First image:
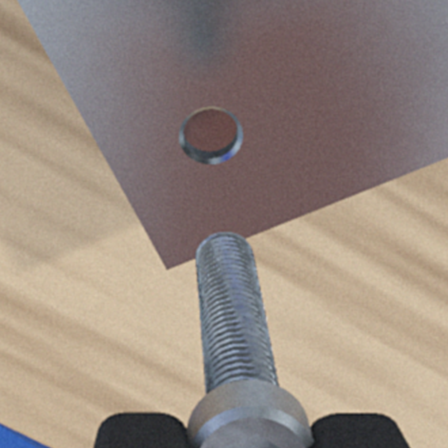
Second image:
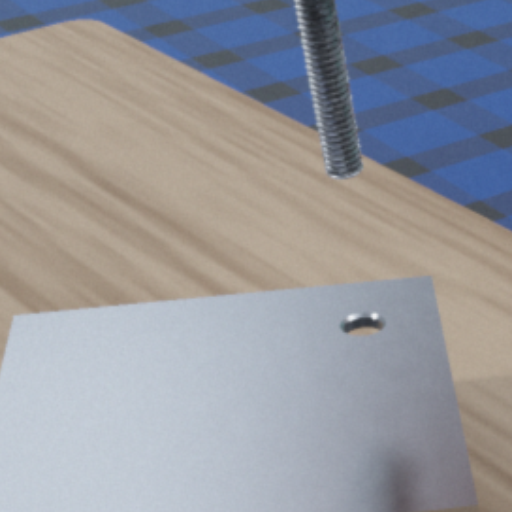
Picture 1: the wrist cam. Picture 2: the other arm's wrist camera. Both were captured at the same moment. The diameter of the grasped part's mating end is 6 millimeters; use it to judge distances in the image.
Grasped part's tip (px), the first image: [224, 257]
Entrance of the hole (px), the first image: [210, 135]
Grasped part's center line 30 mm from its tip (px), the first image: [246, 419]
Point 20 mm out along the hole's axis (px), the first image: [218, 220]
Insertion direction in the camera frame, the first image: [0.01, -0.51, 0.86]
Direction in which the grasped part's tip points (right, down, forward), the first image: [0.01, -0.39, 0.92]
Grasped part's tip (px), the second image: [344, 170]
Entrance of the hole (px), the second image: [362, 324]
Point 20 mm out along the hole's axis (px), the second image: [350, 213]
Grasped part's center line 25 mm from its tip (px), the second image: [318, 21]
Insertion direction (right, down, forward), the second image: [0.00, 0.83, 0.55]
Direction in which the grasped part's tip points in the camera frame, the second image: [0.03, 0.76, 0.65]
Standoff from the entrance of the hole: 27.3 mm
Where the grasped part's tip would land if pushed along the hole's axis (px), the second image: [361, 323]
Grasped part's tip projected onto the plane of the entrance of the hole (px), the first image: [212, 136]
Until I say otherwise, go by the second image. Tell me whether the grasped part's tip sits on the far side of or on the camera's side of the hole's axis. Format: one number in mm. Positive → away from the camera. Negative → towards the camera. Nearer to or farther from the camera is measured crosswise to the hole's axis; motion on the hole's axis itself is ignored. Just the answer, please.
0.2
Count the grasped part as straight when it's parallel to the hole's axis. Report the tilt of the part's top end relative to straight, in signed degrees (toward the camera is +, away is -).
+7°
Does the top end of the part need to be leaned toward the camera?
No
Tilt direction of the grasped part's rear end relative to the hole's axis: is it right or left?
Left
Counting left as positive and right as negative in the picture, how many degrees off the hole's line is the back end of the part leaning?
3°
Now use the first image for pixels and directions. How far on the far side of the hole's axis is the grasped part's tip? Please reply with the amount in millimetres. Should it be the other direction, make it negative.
0.1
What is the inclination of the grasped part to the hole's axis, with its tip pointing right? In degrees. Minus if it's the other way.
-1
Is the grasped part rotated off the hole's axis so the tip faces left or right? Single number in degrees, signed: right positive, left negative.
-1
